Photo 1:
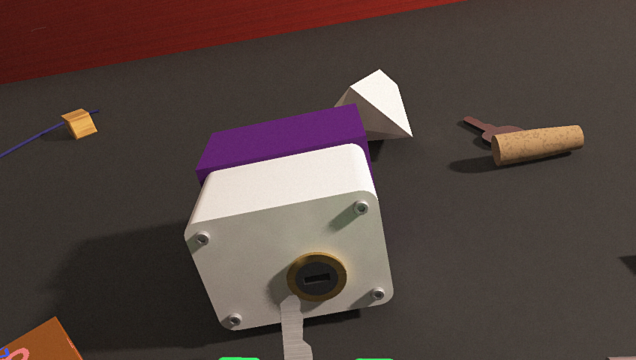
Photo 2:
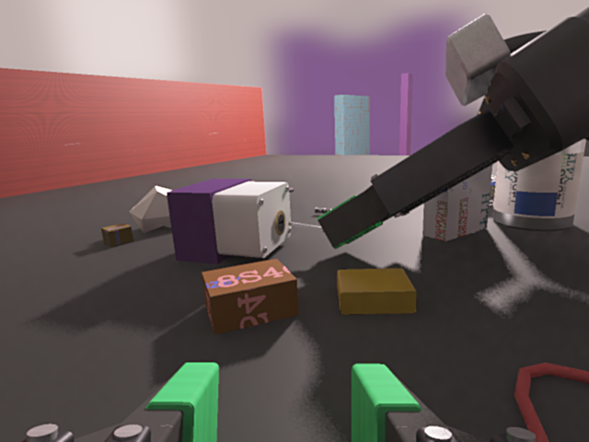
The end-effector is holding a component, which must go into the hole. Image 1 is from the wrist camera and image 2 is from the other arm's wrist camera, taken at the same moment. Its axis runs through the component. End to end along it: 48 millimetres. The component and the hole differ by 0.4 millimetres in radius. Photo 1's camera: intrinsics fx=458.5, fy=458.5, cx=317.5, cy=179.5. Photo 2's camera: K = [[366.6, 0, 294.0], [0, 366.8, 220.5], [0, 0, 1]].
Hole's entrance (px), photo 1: (316, 278)
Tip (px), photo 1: (292, 297)
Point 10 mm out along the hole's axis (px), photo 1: (317, 300)
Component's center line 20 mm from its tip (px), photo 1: (298, 355)
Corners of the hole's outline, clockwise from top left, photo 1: (302, 277), (329, 272), (330, 280), (304, 284)
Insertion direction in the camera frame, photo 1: [-0.03, -0.46, 0.89]
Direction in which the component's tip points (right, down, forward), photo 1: [-0.13, -0.56, 0.82]
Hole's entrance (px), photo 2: (281, 222)
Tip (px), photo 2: (288, 223)
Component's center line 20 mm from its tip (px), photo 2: (314, 227)
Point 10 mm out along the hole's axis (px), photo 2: (293, 223)
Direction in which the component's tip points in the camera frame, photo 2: [-0.96, -0.15, 0.24]
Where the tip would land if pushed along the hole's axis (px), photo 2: (277, 222)
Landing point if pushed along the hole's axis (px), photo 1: (293, 278)

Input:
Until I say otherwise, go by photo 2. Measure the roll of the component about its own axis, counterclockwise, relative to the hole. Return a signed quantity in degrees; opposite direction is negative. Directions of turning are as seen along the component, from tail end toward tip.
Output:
-13

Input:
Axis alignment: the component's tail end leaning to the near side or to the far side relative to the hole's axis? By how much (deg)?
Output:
Far side, 6°

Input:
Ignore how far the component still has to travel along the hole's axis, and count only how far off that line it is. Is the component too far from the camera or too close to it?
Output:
Too close to the camera, by 7.7 mm.

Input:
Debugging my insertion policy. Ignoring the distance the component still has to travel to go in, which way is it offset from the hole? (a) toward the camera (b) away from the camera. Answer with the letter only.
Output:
a

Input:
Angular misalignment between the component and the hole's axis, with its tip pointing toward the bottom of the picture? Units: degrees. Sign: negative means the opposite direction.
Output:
-6

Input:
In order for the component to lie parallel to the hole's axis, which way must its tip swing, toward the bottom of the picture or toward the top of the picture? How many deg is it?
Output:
Down, 6°

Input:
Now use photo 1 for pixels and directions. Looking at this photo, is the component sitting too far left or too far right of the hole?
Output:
It's sitting too far left.
